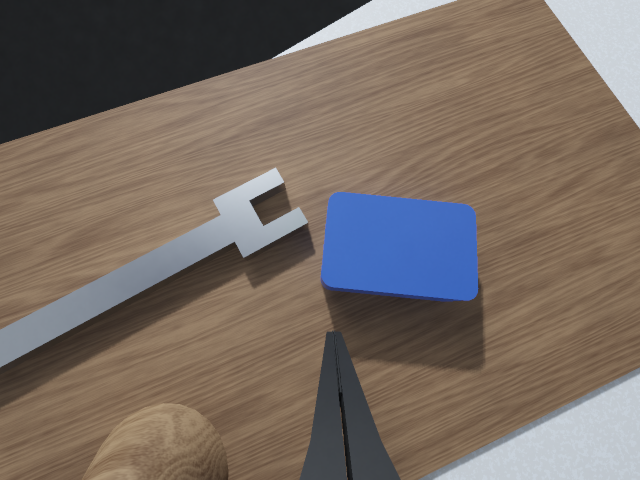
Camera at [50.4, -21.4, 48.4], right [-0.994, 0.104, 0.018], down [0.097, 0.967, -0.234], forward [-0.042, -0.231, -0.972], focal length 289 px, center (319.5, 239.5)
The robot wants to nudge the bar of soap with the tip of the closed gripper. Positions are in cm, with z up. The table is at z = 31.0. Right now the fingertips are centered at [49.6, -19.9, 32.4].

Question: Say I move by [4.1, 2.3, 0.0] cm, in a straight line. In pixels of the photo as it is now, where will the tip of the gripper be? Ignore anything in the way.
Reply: [257, 392]

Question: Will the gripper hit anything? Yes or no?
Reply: No

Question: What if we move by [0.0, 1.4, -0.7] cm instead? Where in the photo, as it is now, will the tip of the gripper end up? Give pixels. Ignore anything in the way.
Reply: [335, 363]

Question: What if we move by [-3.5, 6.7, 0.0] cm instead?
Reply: [420, 473]

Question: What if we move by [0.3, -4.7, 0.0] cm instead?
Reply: [319, 250]
